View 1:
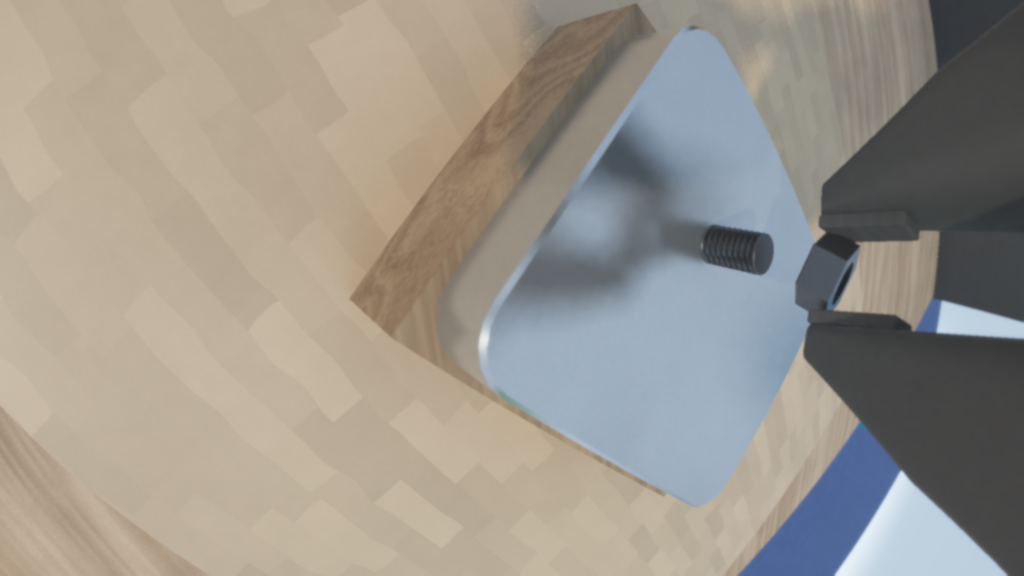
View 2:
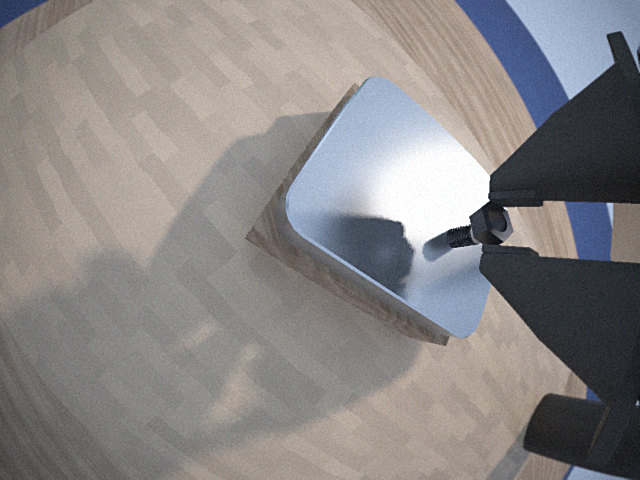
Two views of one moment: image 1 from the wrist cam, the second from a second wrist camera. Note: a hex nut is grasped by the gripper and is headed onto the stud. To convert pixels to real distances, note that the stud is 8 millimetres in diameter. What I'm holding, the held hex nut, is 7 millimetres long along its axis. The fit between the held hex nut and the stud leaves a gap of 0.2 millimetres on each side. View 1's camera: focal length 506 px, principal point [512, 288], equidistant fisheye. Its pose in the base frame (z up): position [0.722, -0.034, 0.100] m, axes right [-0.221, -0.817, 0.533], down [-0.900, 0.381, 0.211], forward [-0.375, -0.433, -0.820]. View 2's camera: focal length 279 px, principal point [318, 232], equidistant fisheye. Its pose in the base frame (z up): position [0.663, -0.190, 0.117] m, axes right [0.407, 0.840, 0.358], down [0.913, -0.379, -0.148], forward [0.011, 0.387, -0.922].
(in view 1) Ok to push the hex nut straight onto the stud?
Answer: Not yet. Swing the hex nut's tail end 15° up in the image and 10° toward the camera, pivoting on its leading end. Move the hex nut 5.2 mm toward the camera. Then guide it straight on.
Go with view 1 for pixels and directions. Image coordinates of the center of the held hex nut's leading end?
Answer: [811, 266]
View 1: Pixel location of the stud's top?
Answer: [764, 254]
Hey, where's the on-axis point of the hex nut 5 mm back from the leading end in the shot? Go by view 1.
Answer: [834, 279]
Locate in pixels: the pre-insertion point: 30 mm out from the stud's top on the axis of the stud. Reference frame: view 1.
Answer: [923, 290]
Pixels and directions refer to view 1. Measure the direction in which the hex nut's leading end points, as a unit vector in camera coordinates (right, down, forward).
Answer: [-0.61, -0.46, 0.65]
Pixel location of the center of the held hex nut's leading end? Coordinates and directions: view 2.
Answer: [484, 228]
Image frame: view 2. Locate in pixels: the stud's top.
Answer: [476, 233]
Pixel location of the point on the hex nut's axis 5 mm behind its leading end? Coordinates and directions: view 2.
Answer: [494, 222]
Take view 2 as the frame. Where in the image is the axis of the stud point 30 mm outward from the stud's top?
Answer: [551, 218]
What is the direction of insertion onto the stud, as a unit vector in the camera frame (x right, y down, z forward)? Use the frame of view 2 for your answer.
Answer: [-0.36, 0.15, 0.92]
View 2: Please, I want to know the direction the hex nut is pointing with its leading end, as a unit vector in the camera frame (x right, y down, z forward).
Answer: [-0.19, 0.40, 0.90]
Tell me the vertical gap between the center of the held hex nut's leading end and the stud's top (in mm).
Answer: 7.4 mm
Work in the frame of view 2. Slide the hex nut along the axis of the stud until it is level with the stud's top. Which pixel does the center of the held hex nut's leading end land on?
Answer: [467, 232]
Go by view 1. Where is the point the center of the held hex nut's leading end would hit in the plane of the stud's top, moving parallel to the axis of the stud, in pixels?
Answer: [776, 258]
